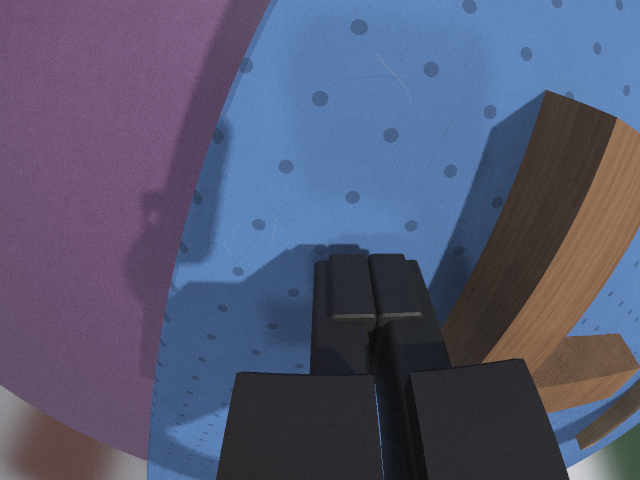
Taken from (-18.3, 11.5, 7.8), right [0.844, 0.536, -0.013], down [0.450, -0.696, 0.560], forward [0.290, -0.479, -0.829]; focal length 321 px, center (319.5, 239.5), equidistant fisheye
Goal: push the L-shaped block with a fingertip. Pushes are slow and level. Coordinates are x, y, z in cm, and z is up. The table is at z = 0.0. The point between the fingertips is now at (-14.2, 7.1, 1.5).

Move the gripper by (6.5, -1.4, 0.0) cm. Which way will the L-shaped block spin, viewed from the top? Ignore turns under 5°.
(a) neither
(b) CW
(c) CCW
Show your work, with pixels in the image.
The push goes from (363, 292) to (470, 373).
In the image, it goes mostly right.
The center of mass is at (547, 344).
The push's line passes below the center of mass.
Pushing right, below the center of mass, turns it counterclockwise.
Answer: c
